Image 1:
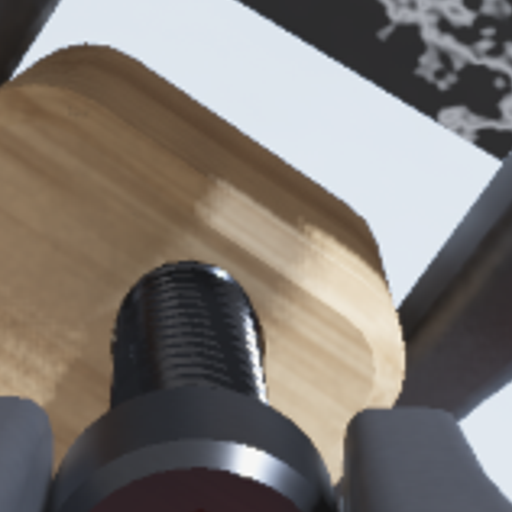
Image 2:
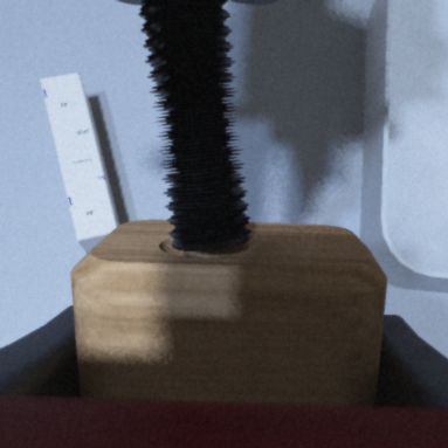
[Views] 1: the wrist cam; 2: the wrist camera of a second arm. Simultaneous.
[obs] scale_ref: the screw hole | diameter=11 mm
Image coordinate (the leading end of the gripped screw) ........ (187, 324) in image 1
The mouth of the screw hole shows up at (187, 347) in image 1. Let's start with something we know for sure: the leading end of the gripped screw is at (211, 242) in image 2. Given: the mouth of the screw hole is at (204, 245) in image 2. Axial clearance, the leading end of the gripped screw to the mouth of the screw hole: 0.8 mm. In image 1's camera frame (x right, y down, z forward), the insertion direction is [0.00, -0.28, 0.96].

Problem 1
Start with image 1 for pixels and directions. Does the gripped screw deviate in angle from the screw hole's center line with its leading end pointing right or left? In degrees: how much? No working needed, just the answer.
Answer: Left, 5°
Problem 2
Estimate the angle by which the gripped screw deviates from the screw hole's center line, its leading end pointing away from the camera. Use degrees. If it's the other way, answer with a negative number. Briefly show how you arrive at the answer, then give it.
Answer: If it were straight, the gripped screw would be seen about 16° from end-on
It's seen about 22° from end-on
Its back end leans 22 - 16 = 6° away from the camera, so its leading end points toward the camera
Answer: -6
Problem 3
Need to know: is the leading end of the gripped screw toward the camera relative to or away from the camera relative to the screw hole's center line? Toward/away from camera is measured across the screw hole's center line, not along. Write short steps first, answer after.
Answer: Image 1: leading end at (187, 324), screw hole at (187, 347)
Image 2: leading end at (211, 242), screw hole at (204, 245)
Let g be the gap along the axis, d the offset away from image 1's camera, and s the offset to the right in image 1
s ≈ -0.4 mm
In image 1 it looks -1.6 mm out along the axis: 0.29 g + 0.96 d + 0.01 s = -1.6
In image 2 it looks 0.3 mm out along the axis: 0.97 g + 0.25 d - 0.07 s = 0.3
Solving: g = 0.8 mm, d = -1.9 mm
Answer: Toward
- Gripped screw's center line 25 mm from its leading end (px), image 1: (192, 492)
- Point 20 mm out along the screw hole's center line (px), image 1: (167, 443)
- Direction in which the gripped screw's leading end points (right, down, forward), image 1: [-0.07, -0.39, 0.92]
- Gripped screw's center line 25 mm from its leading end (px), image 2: (185, 17)
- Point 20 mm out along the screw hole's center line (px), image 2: (203, 71)
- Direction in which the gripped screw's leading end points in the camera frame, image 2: [0.09, 0.96, 0.26]
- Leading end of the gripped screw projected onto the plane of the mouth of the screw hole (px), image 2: (211, 249)
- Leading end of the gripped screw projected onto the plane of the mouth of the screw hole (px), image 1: (187, 321)
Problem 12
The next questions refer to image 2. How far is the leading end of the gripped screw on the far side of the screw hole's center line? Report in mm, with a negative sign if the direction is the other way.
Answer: -1.7
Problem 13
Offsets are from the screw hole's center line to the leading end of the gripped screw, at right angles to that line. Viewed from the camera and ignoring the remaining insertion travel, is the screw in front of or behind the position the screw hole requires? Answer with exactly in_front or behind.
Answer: in_front
